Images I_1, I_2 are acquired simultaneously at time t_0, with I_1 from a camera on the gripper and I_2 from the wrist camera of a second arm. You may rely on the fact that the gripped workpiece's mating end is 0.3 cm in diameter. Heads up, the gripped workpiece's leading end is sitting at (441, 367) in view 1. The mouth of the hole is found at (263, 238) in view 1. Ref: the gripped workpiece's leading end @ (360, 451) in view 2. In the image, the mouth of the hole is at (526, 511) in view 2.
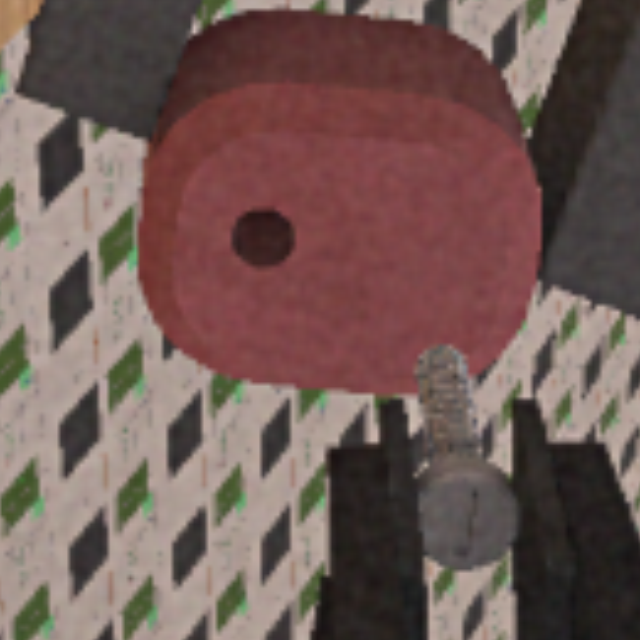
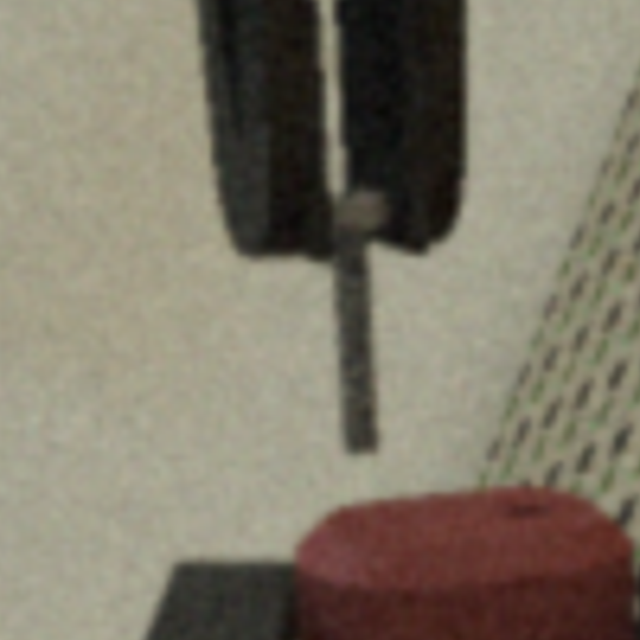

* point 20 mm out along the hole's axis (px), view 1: (267, 389)
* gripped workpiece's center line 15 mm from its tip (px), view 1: (460, 491)
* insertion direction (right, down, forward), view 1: [0.04, -0.26, 0.96]
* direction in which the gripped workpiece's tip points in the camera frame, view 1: [0.04, -0.26, 0.96]
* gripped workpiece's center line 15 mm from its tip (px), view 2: (349, 243)
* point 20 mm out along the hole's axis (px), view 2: (515, 230)
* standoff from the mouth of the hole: 4.4 mm
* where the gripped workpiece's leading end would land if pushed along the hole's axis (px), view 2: (364, 510)
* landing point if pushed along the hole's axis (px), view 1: (435, 335)

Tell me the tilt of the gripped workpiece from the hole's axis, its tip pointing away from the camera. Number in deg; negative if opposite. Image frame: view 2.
0

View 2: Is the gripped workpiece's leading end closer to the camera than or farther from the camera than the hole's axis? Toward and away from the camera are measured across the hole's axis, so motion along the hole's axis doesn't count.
farther

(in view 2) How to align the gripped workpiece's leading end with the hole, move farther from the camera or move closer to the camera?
closer

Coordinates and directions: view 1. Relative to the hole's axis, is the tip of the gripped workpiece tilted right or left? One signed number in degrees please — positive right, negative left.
0

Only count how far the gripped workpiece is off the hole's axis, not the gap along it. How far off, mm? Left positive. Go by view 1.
-9.5 mm
